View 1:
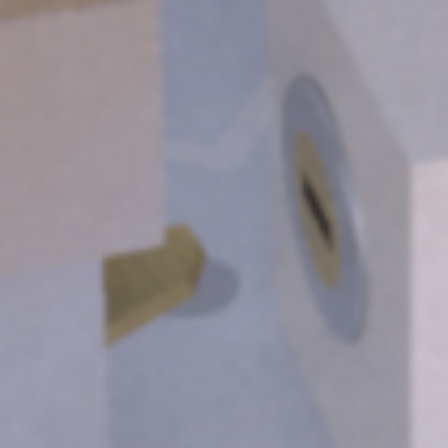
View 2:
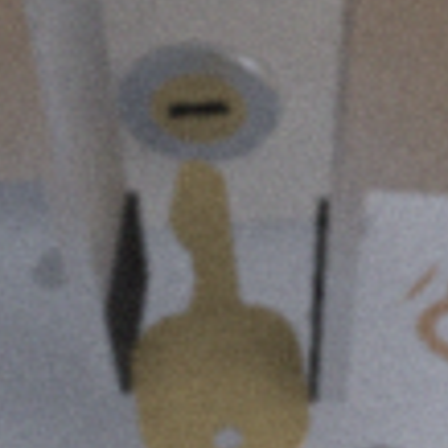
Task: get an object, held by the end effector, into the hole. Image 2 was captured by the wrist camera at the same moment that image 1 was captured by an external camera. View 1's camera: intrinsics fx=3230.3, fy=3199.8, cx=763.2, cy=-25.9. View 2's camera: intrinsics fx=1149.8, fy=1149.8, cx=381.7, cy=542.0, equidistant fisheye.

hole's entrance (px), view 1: [317, 210]
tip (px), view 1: [197, 240]
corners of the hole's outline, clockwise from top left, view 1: [302, 166], [331, 227], [332, 255], [302, 193]
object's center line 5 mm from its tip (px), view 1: [148, 269]
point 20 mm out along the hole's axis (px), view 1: [98, 252]
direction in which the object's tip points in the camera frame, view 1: [0.82, -0.49, 0.29]
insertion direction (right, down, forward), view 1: [0.92, -0.16, 0.35]
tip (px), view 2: [191, 164]
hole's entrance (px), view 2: [198, 109]
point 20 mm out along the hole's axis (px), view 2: [182, 205]
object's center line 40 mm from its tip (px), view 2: [225, 422]
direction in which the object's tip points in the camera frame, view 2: [-0.16, -0.98, 0.14]
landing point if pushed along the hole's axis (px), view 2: [200, 112]
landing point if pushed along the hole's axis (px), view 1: [318, 217]

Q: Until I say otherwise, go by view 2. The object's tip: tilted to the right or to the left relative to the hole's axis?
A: left

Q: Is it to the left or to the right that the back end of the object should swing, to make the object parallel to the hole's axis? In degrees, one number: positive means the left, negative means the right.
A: 14

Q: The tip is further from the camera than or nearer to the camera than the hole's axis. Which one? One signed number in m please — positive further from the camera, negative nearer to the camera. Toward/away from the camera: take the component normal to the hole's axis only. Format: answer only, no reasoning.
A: 0.0005

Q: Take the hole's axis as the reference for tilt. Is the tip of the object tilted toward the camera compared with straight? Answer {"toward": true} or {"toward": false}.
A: {"toward": true}

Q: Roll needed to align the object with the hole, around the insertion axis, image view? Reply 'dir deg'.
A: ccw 7

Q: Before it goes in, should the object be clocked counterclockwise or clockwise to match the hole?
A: counterclockwise

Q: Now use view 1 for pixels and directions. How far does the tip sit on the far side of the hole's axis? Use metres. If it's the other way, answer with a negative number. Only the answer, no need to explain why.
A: 0.0002
